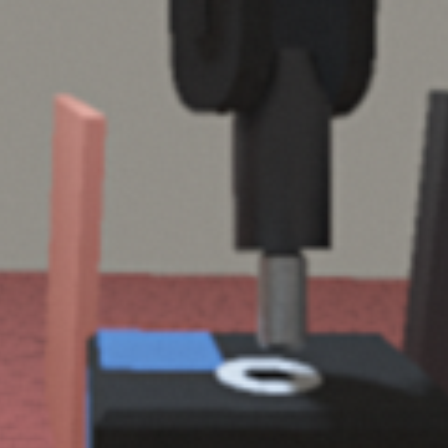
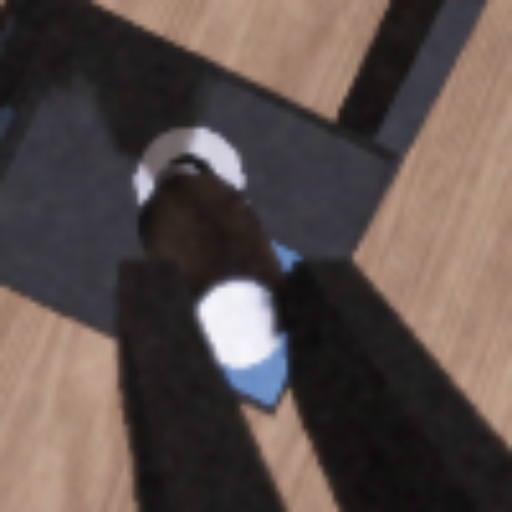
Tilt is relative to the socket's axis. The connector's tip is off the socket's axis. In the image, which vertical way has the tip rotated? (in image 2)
Up
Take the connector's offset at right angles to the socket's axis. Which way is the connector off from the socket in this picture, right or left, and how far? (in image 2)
Left, 2 mm
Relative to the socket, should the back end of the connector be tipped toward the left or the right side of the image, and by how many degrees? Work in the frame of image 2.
Toward the right side, 4 degrees
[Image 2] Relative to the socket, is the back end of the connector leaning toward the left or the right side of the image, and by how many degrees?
Toward the left side, 4 degrees
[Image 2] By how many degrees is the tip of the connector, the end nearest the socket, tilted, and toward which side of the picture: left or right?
4° to the right
